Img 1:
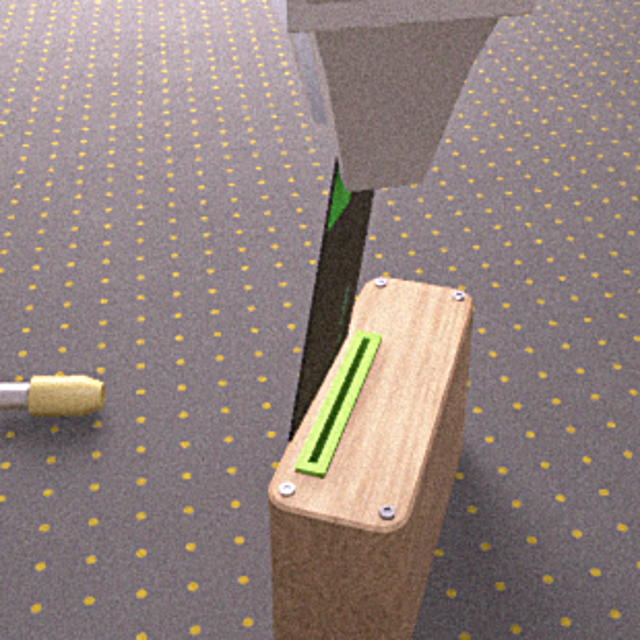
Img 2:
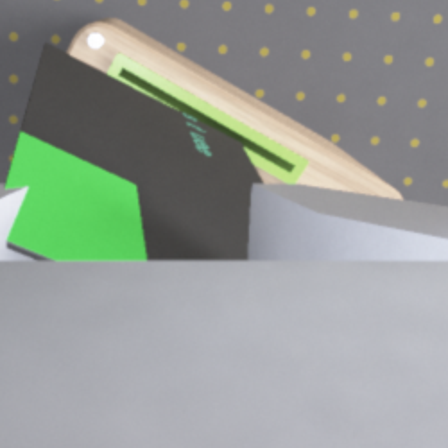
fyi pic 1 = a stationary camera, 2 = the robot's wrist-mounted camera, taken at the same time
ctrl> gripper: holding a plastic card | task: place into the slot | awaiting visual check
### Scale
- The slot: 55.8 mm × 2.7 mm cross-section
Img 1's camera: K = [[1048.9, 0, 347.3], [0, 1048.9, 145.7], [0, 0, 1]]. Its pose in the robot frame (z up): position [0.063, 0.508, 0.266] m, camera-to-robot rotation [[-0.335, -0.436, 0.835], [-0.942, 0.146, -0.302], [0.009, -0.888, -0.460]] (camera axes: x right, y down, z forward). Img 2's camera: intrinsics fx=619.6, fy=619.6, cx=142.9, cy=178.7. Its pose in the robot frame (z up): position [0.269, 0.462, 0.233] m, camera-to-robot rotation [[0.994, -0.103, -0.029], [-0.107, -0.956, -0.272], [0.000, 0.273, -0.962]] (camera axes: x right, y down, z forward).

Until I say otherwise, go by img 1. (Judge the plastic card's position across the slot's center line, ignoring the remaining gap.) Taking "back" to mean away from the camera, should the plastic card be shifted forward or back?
back
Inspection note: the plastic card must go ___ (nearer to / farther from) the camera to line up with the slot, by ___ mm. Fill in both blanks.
Farther from, 18.8 mm
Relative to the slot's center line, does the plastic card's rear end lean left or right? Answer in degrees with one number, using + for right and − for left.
8.7
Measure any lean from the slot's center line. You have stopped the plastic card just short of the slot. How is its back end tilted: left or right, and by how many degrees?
Right, 8.7°
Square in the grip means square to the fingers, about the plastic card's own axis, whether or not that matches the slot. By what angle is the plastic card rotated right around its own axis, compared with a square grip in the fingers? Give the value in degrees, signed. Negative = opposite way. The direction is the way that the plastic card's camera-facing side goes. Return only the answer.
-29.2
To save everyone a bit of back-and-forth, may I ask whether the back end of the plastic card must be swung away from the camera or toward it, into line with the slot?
Toward
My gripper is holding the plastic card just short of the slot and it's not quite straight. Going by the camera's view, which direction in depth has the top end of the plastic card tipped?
Away from the camera
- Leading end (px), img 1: (320, 385)
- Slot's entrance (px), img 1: (341, 395)
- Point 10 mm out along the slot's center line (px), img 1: (342, 367)
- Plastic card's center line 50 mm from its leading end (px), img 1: (351, 213)
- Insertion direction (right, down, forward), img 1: [-0.01, 0.89, 0.46]
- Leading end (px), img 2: (147, 96)
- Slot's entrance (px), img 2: (208, 121)
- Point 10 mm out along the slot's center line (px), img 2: (212, 128)
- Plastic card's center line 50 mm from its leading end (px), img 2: (171, 189)
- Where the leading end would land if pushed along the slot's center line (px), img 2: (146, 85)
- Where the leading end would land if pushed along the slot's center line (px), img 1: (320, 441)
